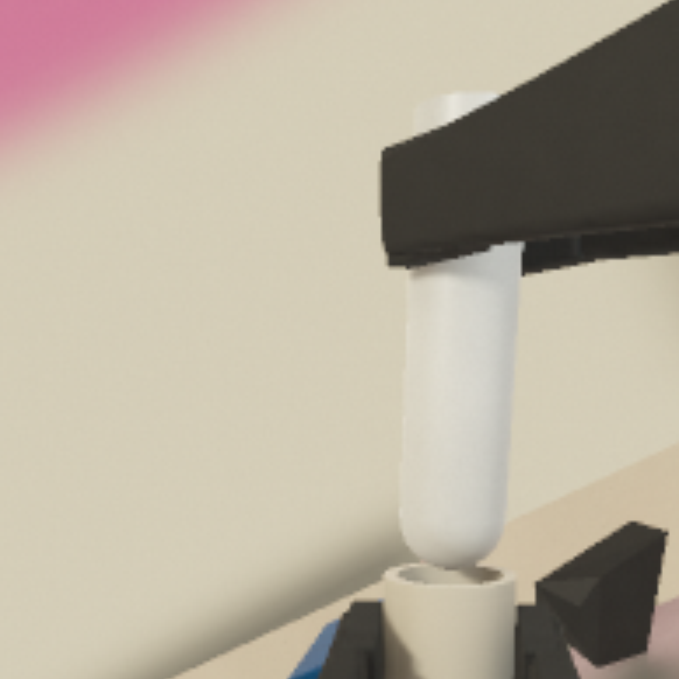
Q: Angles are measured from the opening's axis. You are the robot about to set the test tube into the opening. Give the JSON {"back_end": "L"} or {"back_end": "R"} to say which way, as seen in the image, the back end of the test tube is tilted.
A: {"back_end": "R"}
